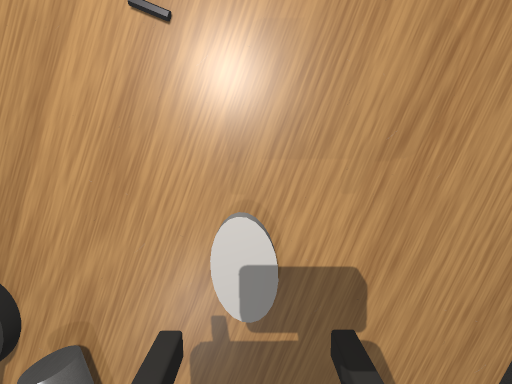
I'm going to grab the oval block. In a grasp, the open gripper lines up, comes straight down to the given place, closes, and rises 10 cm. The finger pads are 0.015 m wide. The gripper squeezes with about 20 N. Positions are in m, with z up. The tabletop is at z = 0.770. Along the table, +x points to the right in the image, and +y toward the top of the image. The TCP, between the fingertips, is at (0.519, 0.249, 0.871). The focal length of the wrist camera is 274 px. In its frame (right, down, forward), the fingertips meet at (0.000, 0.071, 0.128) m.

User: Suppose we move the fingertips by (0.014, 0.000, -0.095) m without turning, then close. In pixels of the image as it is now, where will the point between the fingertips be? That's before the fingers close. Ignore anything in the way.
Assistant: (273, 263)

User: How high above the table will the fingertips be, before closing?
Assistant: 0.006 m

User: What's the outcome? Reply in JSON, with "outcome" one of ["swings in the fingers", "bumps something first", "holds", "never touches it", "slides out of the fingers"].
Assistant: {"outcome": "bumps something first"}
